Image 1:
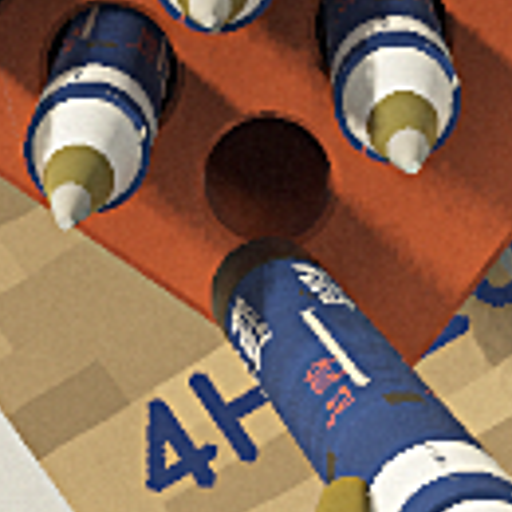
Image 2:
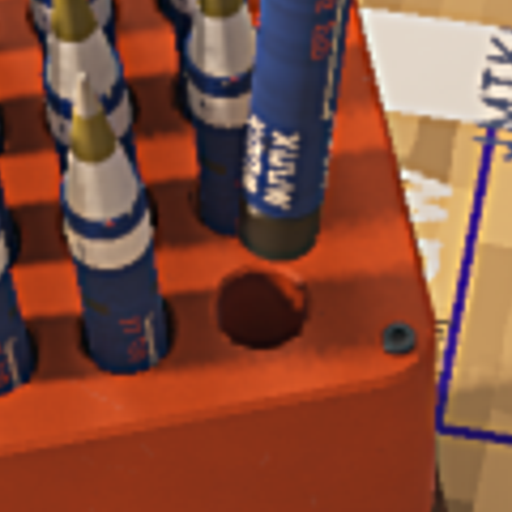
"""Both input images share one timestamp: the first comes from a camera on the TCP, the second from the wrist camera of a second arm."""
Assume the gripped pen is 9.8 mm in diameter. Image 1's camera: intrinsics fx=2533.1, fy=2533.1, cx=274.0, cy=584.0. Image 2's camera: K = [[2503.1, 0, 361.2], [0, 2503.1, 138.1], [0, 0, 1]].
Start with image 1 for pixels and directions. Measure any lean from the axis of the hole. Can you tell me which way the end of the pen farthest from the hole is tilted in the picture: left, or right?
Right
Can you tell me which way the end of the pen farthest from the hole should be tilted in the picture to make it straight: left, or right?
Left
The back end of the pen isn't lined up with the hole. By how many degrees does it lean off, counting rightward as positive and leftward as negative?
+11°
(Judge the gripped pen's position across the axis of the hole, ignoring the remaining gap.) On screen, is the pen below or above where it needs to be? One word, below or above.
below
